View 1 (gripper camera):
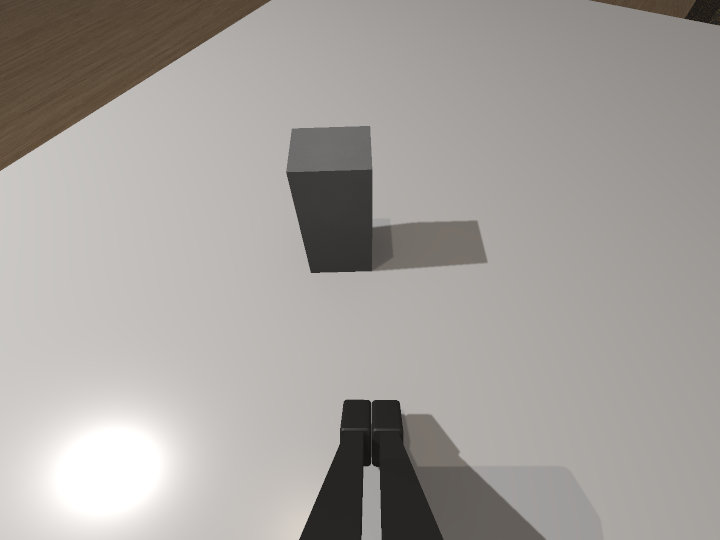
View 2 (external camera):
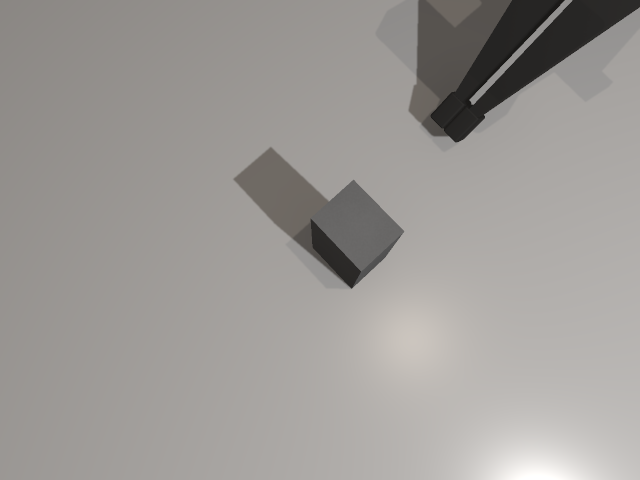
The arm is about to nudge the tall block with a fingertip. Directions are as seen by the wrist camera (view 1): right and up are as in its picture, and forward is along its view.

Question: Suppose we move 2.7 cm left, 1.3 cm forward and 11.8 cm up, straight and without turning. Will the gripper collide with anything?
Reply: Yes.

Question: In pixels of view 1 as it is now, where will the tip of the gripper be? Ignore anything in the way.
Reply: (298, 86)

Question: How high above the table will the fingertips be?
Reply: 6.5 cm

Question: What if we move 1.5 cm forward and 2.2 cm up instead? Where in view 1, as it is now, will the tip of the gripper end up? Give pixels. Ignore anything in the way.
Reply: (370, 341)
